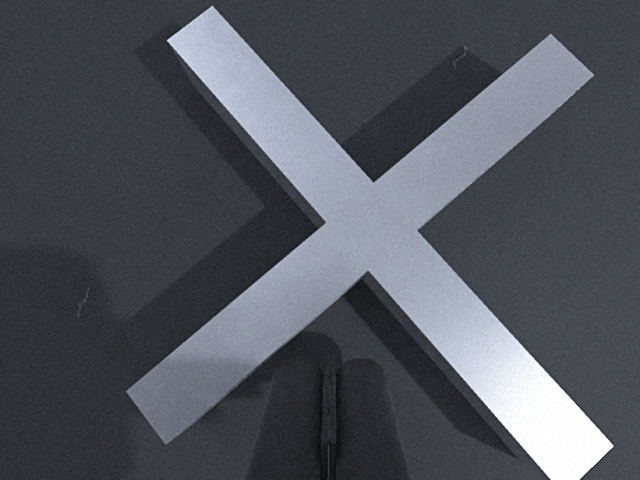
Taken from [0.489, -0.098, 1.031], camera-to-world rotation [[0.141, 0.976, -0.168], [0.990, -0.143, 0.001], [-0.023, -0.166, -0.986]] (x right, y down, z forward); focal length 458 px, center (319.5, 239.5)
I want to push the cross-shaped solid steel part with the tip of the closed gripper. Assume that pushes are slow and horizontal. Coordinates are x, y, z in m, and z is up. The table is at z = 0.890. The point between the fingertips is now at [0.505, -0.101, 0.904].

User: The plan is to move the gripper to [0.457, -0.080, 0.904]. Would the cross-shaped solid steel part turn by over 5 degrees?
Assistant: No

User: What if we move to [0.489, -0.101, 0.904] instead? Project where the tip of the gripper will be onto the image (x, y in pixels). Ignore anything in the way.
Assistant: [321, 318]
